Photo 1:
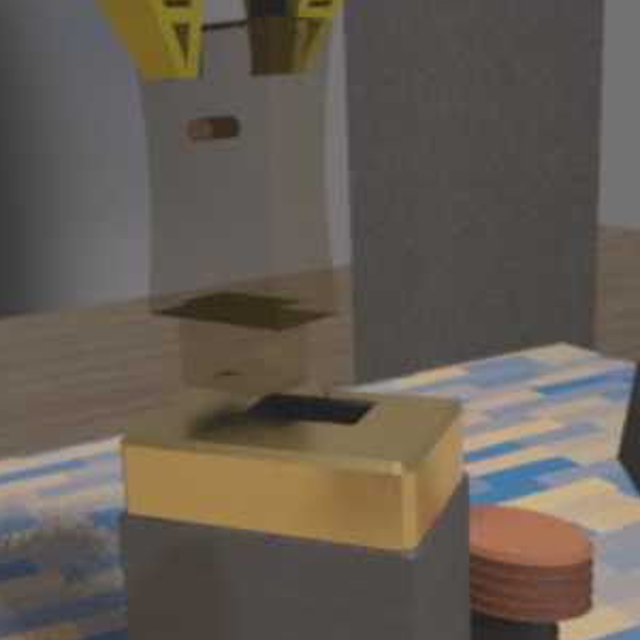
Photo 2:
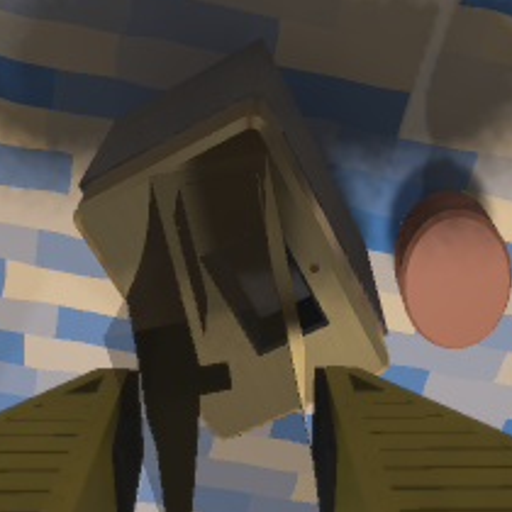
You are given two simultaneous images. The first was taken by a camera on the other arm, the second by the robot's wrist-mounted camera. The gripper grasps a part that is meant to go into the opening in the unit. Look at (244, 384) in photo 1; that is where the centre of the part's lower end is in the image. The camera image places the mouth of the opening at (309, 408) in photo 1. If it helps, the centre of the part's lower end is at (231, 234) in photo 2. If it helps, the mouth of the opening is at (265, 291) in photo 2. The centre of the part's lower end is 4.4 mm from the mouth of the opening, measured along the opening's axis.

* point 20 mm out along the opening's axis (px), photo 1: (306, 325)
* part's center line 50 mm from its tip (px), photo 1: (235, 174)
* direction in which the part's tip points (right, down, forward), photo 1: [0.05, 0.97, 0.23]
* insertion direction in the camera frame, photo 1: [0.07, 0.96, 0.26]
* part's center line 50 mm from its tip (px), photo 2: (229, 343)
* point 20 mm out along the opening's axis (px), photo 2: (265, 332)
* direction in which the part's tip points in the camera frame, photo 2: [-0.01, -0.48, 0.88]
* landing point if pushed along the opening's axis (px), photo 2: (232, 227)
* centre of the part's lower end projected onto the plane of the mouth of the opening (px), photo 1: (245, 402)
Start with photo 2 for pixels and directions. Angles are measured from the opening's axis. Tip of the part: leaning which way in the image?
Left
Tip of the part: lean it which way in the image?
Right
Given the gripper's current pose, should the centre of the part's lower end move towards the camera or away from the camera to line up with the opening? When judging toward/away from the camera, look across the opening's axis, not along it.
away
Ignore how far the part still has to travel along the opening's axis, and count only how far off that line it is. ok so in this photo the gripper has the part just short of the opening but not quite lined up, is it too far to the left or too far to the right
too far to the left
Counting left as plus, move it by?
-8 mm
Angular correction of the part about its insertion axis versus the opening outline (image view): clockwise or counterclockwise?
counterclockwise
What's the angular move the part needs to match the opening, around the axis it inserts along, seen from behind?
16 degrees counterclockwise
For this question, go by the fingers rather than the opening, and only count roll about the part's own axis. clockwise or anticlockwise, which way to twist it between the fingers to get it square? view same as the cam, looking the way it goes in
clockwise
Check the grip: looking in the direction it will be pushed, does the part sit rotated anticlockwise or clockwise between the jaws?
It sits rotated anticlockwise between the jaws.
